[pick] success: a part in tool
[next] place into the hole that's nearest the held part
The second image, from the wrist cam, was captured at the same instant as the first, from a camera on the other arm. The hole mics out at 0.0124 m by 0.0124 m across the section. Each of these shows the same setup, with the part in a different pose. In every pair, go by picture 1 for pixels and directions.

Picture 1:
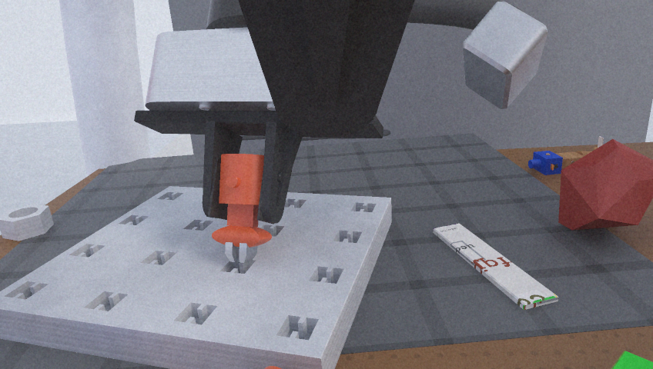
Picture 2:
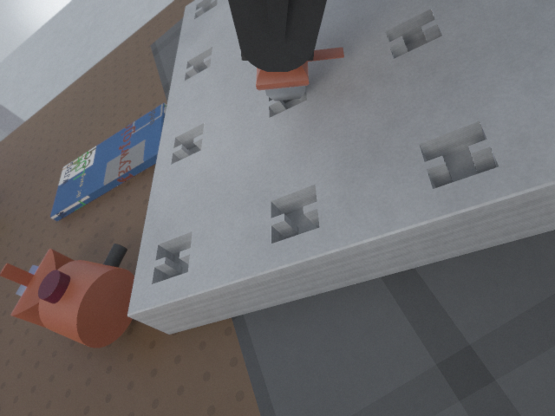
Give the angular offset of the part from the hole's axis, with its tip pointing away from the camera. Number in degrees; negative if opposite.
-21
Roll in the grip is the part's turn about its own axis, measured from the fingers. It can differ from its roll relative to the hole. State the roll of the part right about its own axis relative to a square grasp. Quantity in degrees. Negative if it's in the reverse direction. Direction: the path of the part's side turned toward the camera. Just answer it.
0
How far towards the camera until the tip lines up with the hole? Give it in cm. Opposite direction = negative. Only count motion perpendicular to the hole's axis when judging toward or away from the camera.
0.0

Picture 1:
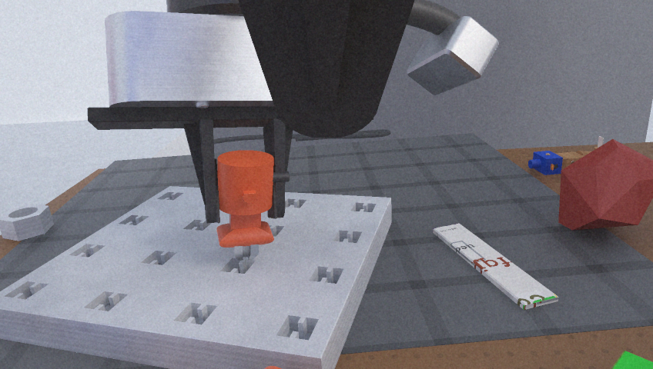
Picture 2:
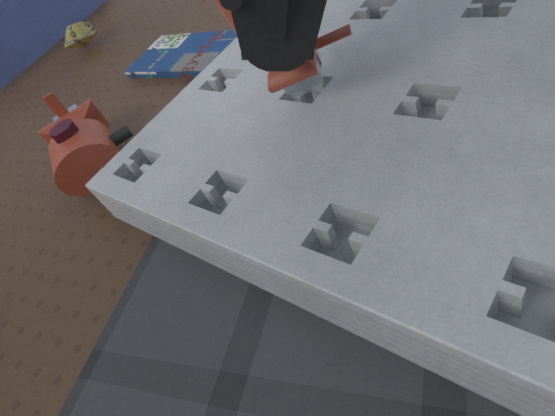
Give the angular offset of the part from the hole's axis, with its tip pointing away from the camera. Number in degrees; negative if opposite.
6
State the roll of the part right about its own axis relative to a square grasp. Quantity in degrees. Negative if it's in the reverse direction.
0
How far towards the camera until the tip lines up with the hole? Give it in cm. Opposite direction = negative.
0.2
